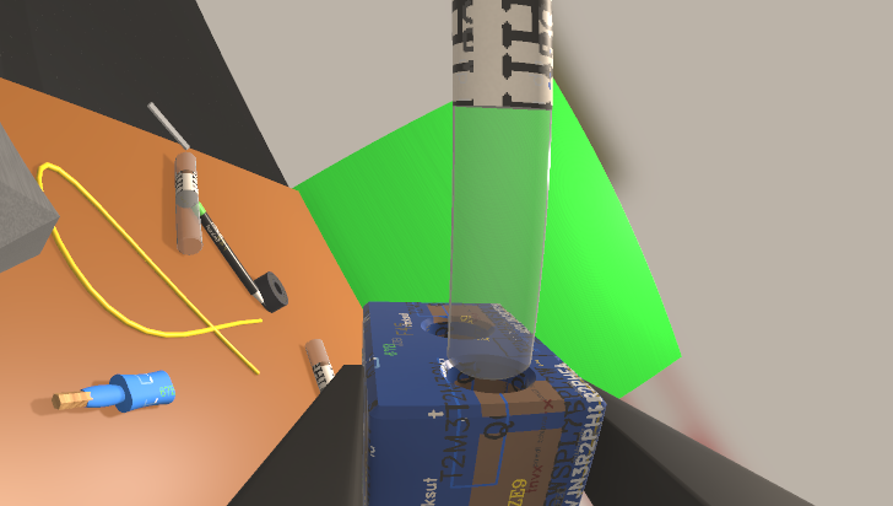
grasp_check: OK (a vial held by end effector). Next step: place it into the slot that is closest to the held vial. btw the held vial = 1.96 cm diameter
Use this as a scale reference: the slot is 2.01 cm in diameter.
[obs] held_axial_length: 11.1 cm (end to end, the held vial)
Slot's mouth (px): [488, 371]
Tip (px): [489, 359]
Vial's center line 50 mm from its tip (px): [502, 135]
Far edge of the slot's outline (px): [490, 356]
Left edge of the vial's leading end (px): [451, 355]
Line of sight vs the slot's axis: 66.9°
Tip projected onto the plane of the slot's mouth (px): [487, 375]
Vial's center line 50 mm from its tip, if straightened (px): [506, 136]
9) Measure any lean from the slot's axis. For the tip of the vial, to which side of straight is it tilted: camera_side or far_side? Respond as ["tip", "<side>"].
["tip", "far_side"]
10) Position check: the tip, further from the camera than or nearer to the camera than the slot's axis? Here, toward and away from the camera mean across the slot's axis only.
Nearer
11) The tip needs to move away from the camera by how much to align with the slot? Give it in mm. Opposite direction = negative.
2.1
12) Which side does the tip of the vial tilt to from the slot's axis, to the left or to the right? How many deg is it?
Right, 1.1°
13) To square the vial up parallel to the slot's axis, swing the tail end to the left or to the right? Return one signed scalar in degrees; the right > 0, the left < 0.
1.1
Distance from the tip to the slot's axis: 2.1 mm
